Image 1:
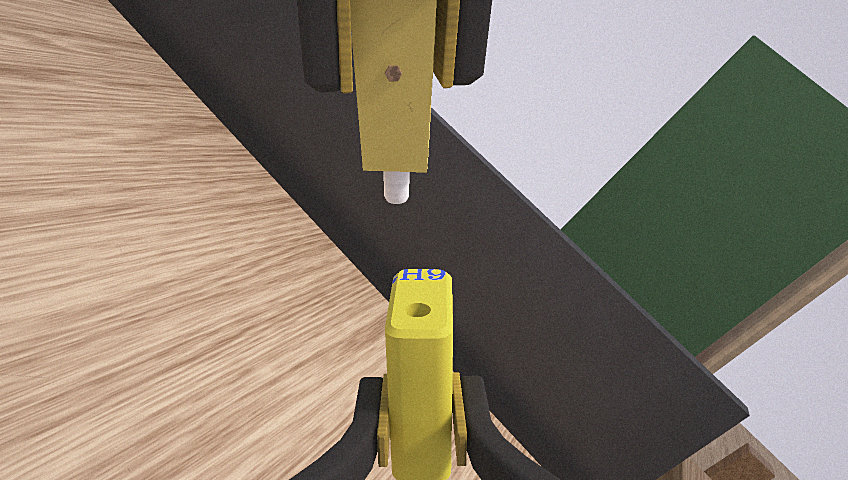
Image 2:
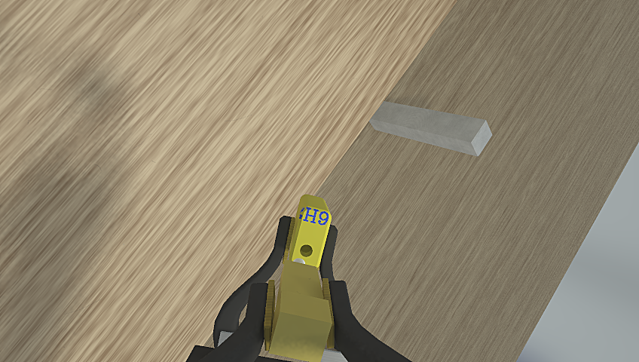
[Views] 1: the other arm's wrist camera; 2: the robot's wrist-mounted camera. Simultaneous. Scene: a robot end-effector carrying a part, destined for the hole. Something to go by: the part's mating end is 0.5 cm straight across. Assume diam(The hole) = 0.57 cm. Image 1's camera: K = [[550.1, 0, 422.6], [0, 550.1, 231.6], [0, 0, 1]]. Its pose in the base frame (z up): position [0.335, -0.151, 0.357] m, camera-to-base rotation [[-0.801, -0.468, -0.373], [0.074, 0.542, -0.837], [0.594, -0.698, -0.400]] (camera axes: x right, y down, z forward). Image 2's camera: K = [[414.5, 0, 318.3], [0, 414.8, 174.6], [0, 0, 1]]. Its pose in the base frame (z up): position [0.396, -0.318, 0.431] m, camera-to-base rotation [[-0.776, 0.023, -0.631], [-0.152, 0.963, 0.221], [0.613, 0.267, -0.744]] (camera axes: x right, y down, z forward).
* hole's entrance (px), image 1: (417, 309)
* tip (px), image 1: (396, 199)
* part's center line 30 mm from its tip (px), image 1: (395, 44)
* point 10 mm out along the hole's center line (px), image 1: (417, 269)
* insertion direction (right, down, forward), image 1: [0.01, 0.91, 0.42]
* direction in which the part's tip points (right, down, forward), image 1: [-0.01, 0.87, 0.50]
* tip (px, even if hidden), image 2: (298, 263)
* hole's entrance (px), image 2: (306, 250)
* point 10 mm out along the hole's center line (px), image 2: (306, 257)
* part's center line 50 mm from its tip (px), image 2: (300, 334)
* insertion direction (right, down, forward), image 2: [-0.05, -0.09, 0.99]
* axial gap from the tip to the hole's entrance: 25.4 mm
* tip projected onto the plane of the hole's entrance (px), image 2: (298, 246)
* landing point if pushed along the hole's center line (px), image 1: (400, 307)
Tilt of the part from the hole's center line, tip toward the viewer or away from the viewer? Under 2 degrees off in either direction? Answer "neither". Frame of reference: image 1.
away
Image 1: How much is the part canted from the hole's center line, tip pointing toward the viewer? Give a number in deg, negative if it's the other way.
-5
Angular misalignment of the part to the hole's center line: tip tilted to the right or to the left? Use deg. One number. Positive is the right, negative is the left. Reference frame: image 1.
-1
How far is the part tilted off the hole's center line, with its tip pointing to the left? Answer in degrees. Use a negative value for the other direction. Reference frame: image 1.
+1
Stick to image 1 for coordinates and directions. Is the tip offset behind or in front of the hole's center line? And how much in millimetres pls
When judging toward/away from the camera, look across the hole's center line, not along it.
behind, 1.4 mm
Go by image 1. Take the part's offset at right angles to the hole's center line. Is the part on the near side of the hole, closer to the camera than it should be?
No
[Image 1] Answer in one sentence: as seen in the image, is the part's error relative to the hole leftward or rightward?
Its error is leftward.
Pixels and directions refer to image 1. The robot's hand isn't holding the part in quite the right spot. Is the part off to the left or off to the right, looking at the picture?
It's off to the left.
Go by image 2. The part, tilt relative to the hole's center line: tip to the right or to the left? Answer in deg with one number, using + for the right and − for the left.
0
